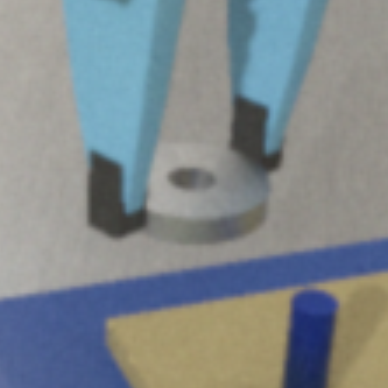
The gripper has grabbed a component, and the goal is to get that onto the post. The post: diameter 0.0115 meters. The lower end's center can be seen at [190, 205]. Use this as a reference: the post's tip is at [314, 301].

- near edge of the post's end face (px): [314, 315]
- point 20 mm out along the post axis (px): [324, 228]
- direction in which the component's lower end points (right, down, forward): [-0.08, 0.84, 0.54]
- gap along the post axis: 10.5 mm
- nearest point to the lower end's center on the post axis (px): [319, 264]
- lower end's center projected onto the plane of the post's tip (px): [187, 242]
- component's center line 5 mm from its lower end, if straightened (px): [191, 187]
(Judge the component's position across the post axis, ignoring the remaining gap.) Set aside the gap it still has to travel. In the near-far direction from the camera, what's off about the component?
It's too far from the camera.
